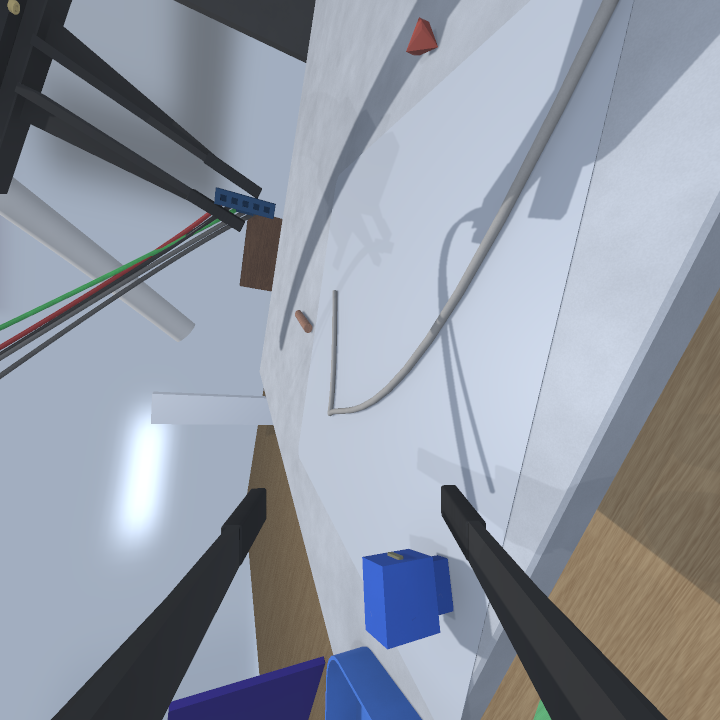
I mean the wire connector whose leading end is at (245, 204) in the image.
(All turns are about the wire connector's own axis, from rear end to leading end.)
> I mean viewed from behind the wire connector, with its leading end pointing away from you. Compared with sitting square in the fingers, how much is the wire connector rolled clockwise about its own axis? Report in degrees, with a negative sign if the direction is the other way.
+19.3
